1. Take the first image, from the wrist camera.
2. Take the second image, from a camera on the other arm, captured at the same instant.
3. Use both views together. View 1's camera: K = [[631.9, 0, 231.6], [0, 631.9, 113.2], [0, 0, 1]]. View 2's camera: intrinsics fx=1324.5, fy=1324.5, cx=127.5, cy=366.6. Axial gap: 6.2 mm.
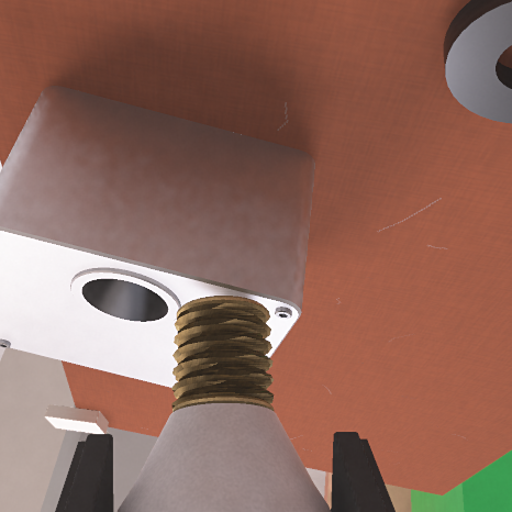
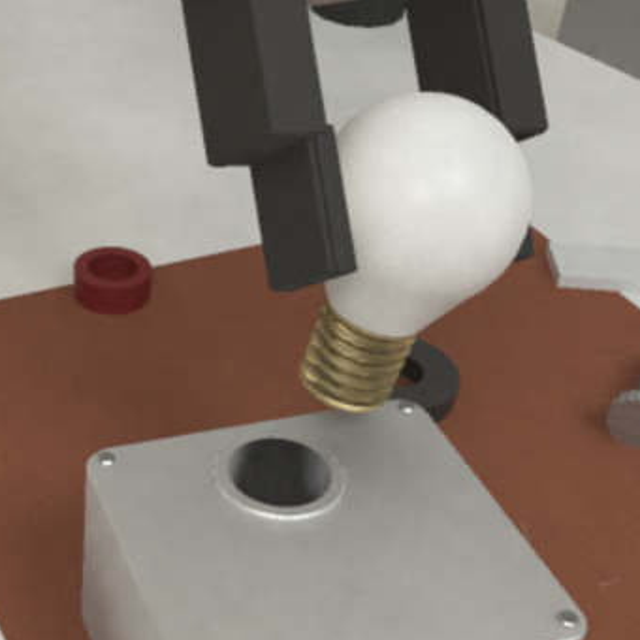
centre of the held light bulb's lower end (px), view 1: (222, 312)
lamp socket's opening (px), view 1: (125, 301)
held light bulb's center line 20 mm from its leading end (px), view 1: (223, 390)
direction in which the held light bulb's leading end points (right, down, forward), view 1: [-0.01, -0.78, 0.62]
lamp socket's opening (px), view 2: (279, 471)
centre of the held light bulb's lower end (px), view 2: (342, 385)
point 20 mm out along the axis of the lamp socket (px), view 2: (288, 410)
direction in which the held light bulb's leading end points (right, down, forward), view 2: [-0.24, 0.79, 0.57]
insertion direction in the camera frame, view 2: [-0.05, 0.80, 0.60]
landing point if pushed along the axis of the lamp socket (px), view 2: (339, 403)
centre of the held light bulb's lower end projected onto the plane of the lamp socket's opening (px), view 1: (226, 291)

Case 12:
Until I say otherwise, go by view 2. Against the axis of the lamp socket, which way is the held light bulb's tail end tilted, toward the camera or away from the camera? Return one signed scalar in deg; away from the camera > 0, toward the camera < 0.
3

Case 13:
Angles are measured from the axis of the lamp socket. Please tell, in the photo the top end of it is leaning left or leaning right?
right

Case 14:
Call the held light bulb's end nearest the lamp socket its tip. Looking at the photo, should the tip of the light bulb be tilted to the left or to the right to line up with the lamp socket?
To the right.

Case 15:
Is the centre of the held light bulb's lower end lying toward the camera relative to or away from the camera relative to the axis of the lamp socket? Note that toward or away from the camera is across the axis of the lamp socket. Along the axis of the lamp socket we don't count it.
away

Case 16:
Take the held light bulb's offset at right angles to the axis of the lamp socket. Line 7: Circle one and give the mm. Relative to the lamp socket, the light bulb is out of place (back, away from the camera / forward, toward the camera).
Back, away from the camera, 32.6 mm
